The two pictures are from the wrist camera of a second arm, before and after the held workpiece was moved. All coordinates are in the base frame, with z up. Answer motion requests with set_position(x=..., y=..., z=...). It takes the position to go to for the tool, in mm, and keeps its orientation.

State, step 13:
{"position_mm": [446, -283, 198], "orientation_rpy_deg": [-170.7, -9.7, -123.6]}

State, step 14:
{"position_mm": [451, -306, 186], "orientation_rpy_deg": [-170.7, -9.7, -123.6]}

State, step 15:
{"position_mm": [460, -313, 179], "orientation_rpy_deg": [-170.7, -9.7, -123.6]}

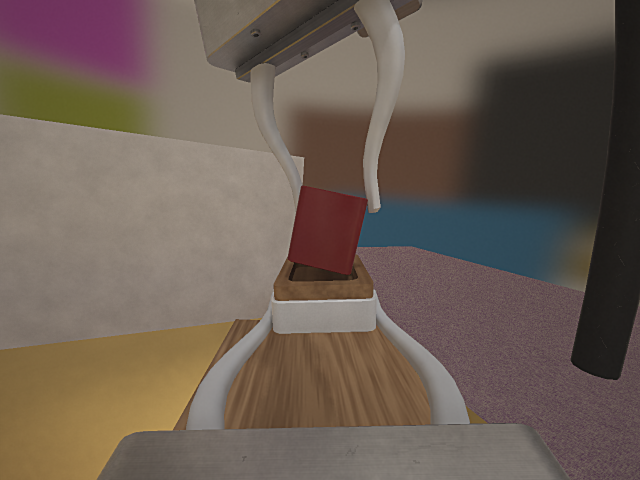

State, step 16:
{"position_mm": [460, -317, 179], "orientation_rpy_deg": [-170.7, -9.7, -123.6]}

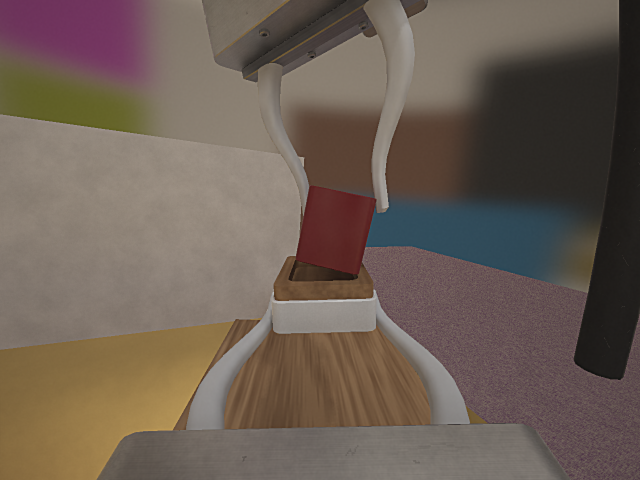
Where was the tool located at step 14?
[451, -306, 186]
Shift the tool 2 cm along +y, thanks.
set_position(x=460, y=-297, z=179)
